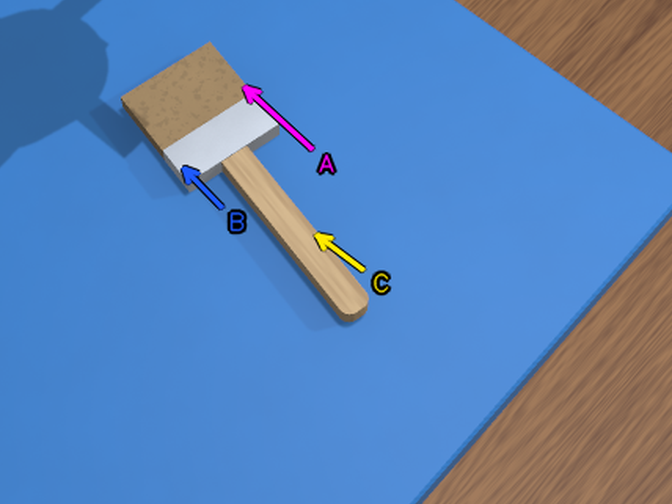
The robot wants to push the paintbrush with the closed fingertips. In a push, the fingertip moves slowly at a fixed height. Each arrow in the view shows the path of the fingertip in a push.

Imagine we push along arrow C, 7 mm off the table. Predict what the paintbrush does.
It slides along with almost no turn.
